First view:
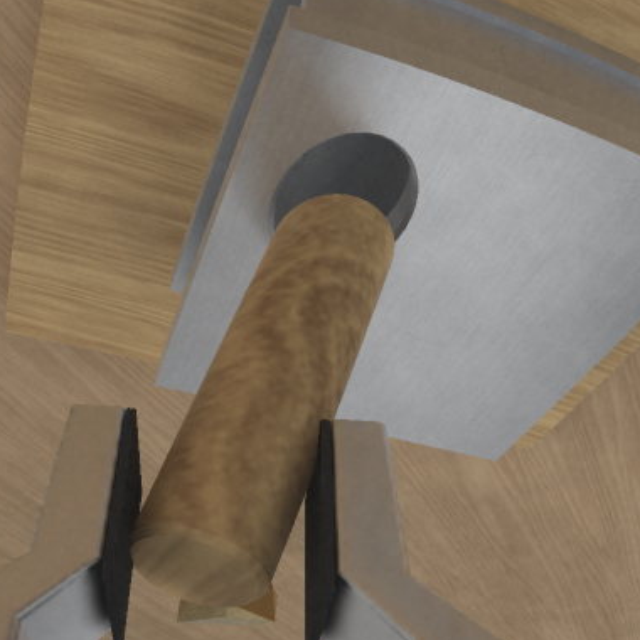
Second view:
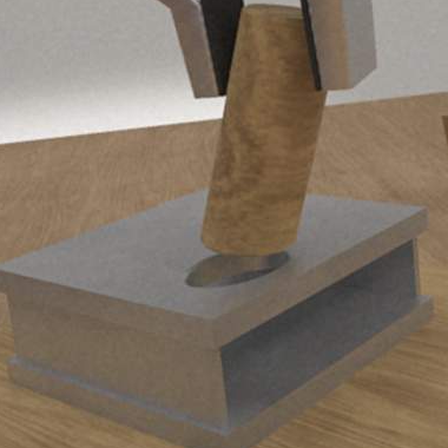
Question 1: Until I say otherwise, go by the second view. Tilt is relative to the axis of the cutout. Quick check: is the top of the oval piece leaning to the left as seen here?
No.
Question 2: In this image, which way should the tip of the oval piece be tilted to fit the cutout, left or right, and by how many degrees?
Right, 16.4 degrees
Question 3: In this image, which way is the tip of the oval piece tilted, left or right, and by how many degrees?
Left, 16.4 degrees
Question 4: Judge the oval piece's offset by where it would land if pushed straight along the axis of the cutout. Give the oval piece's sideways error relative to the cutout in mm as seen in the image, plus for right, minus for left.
+3.9 mm
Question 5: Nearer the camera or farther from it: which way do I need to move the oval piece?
Nearer the camera.
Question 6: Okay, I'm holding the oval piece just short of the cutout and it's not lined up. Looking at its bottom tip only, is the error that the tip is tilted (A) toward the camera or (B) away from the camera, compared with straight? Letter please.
B
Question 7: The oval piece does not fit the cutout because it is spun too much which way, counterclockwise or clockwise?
clockwise
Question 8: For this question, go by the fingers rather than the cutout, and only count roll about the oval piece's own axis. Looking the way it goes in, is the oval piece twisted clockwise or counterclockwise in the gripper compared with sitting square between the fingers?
It's twisted clockwise in the gripper.
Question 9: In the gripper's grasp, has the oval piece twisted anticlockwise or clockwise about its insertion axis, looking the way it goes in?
Clockwise
